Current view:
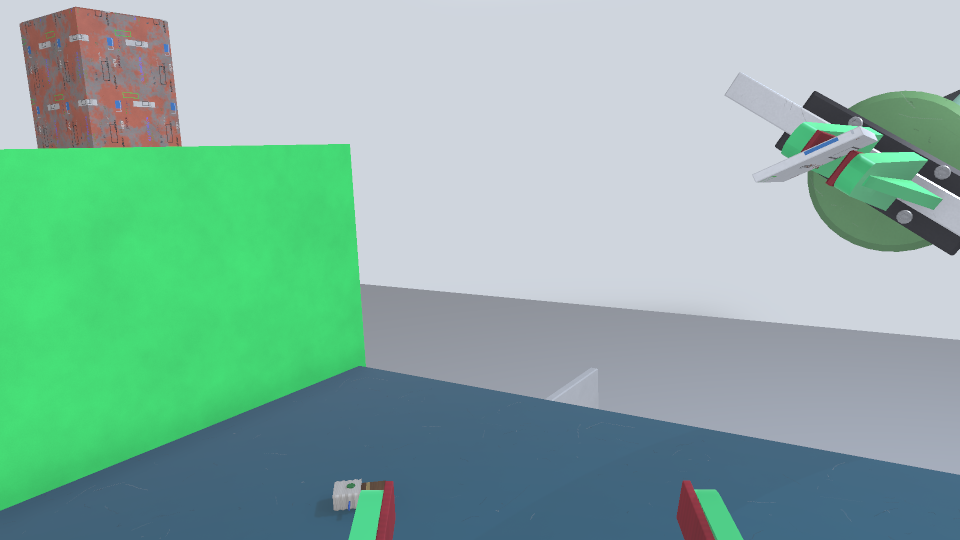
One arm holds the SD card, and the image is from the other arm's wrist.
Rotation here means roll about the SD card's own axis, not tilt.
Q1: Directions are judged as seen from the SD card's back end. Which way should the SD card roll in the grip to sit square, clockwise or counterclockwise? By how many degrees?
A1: 32° clockwise

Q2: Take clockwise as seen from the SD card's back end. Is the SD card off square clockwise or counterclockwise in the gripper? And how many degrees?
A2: 32° counterclockwise

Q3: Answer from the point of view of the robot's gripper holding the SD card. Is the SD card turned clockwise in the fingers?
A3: No

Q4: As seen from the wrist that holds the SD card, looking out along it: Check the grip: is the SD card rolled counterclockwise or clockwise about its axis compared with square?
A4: Counterclockwise
